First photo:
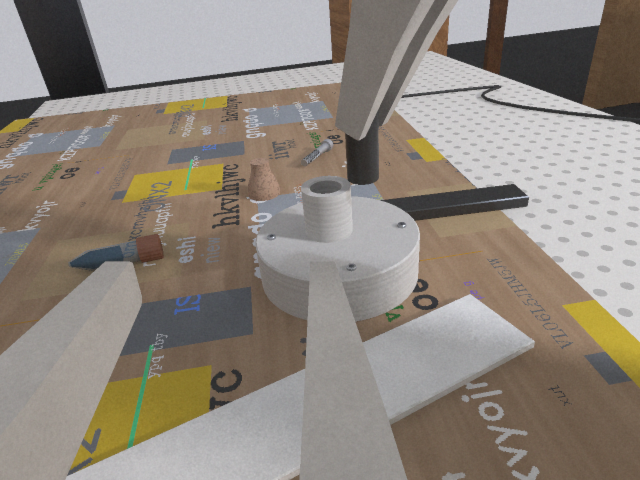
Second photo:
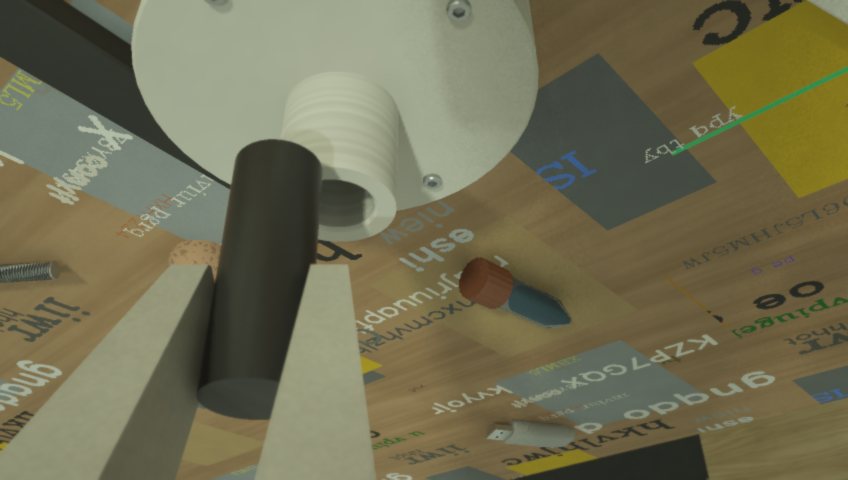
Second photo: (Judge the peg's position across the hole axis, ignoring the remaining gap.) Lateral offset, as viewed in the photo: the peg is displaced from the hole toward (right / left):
Left
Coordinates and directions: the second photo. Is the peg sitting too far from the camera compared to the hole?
No
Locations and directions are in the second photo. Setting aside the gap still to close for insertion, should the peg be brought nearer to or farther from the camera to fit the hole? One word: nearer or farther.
farther
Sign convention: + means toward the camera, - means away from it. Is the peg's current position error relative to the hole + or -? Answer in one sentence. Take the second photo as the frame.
The error is +.
